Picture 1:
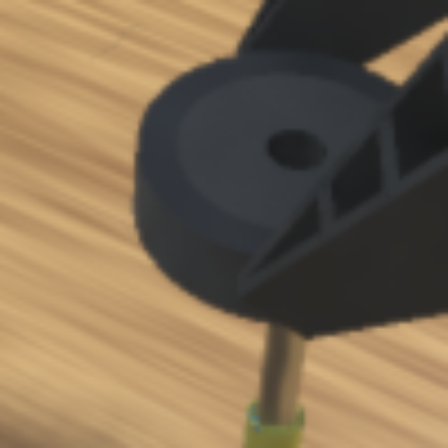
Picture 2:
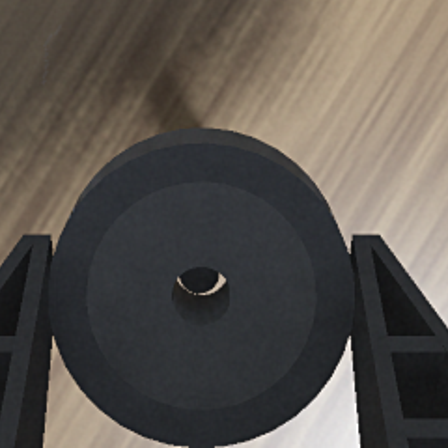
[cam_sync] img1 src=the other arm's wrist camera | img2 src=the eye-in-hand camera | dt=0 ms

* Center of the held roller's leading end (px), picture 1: (287, 218)
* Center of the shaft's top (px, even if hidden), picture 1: (298, 239)
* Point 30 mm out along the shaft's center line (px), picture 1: (327, 15)
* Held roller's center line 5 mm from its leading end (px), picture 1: (291, 184)
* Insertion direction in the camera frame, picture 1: [-0.07, 0.70, 0.71]
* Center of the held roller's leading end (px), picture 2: (201, 267)
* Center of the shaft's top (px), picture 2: (199, 273)
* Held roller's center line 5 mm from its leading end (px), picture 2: (201, 281)
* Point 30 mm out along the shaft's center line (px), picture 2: (198, 373)
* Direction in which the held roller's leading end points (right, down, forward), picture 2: [0.00, -0.02, 1.00]
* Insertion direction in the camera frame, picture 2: [0.00, -0.01, 1.00]
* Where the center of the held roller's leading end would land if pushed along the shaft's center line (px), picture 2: (201, 261)
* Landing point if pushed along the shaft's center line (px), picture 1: (284, 236)
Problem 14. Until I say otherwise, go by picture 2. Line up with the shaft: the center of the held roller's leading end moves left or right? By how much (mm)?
0 mm
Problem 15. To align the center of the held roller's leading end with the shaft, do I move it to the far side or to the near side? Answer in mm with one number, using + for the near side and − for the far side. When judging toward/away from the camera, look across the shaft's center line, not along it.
-1
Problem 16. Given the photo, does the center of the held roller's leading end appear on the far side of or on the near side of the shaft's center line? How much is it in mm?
Near side, 1 mm
